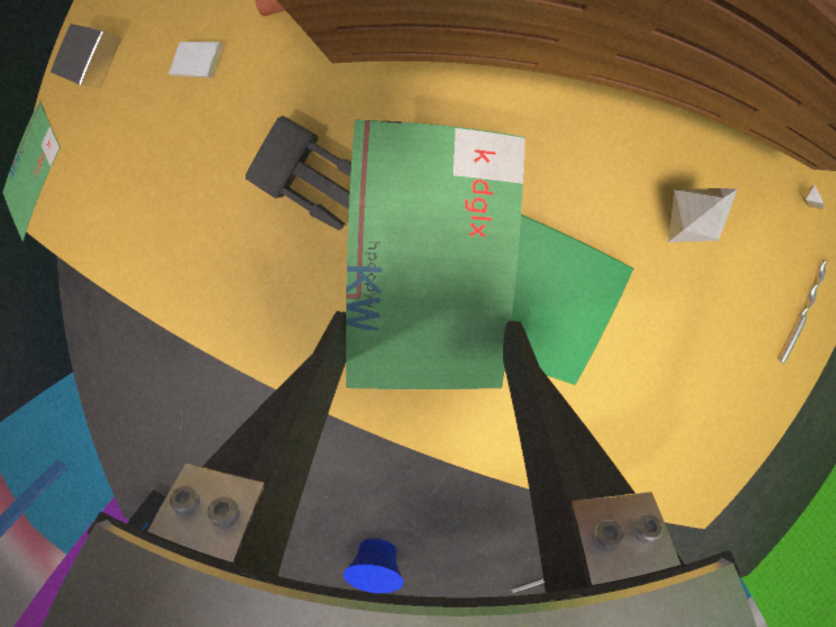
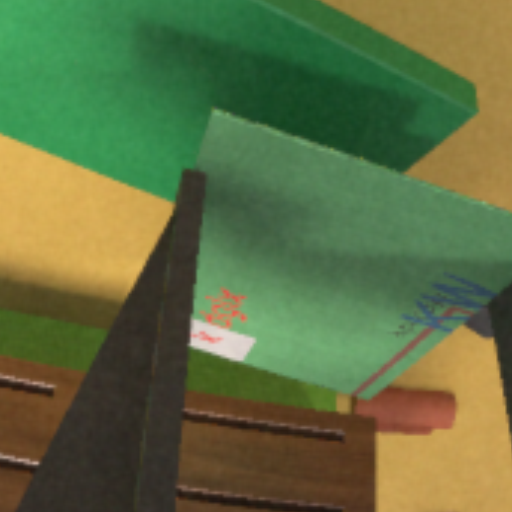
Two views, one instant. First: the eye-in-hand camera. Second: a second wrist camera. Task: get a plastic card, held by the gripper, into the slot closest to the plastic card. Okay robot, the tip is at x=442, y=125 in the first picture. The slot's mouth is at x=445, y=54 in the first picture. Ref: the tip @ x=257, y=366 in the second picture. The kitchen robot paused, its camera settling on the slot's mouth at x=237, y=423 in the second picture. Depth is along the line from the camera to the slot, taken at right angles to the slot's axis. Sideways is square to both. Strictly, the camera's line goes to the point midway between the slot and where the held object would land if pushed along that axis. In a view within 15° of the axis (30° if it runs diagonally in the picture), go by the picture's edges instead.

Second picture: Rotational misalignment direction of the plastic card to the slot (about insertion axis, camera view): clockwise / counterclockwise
clockwise

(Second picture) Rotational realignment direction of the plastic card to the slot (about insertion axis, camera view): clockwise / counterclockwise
counterclockwise
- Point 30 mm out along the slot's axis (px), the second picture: x=265, y=377

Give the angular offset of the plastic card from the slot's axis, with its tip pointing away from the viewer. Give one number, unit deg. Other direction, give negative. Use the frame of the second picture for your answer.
4.7

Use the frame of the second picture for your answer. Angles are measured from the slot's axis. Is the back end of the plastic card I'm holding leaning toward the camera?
Yes.
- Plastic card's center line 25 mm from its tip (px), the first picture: x=438, y=203
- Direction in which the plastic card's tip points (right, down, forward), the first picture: [0.06, -0.97, -0.23]
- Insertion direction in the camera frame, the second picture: [-0.27, 0.59, 0.76]
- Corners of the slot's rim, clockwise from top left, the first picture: x=352, y=53, x=537, y=63, x=535, y=65, x=354, y=56
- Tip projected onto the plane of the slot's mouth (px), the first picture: x=445, y=61
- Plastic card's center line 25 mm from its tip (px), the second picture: x=285, y=328

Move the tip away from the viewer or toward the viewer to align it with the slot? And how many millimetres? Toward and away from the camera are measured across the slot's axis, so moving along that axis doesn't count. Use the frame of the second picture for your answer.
Toward, 5.7 mm

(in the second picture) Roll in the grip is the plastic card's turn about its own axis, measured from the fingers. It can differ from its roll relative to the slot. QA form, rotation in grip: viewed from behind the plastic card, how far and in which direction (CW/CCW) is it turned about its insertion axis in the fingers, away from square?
8.6° CW

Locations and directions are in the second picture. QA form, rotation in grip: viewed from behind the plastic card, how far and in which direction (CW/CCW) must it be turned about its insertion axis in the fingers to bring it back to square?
8.6° CCW
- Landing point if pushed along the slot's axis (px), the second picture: x=238, y=400

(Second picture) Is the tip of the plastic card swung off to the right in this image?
No.

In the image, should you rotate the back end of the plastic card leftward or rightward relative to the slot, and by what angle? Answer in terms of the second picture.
Leftward, 2.6°

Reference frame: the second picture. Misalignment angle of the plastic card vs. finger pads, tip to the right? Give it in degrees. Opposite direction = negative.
-0.5

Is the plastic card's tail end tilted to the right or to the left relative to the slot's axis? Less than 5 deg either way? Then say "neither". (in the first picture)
neither

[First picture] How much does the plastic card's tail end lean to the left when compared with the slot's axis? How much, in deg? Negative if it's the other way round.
0.4
